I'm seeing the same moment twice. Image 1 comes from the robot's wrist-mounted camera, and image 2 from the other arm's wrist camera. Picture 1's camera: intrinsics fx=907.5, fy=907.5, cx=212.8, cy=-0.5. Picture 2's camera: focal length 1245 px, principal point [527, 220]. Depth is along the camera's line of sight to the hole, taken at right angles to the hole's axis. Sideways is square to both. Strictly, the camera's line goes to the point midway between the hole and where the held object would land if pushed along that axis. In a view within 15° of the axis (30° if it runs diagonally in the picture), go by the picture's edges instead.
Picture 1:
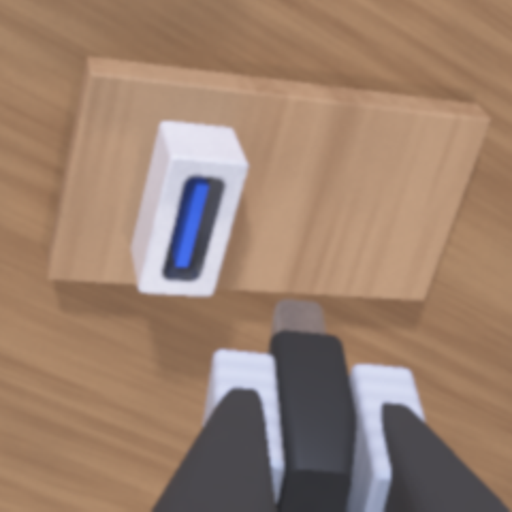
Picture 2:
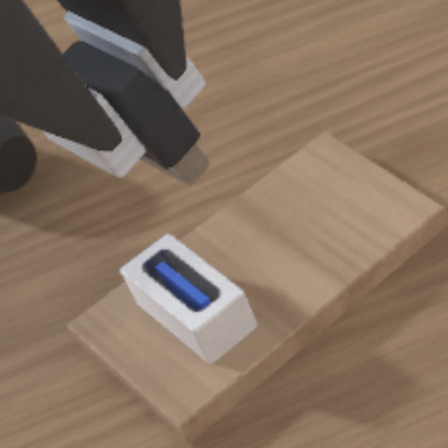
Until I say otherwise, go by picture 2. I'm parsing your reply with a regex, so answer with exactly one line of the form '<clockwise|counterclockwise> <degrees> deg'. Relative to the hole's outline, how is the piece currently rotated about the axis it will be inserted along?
counterclockwise 6 deg
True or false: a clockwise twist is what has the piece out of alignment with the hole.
False
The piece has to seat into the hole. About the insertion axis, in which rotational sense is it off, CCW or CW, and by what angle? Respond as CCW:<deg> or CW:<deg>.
CCW:6
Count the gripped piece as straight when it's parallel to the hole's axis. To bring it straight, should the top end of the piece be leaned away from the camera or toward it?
Lean it 4 degrees away from the camera.
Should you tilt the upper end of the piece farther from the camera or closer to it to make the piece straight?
farther
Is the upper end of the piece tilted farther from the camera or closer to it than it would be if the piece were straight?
closer
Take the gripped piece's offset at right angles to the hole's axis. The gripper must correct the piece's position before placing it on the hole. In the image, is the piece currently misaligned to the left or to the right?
To the right
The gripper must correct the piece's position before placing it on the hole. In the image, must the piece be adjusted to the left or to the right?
To the left
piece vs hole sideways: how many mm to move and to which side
7.3 mm, left
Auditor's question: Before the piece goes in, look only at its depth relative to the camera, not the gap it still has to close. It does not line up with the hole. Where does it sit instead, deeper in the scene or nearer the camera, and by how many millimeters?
Deeper in the scene, 3.0 mm
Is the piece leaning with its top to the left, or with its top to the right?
Top to the left
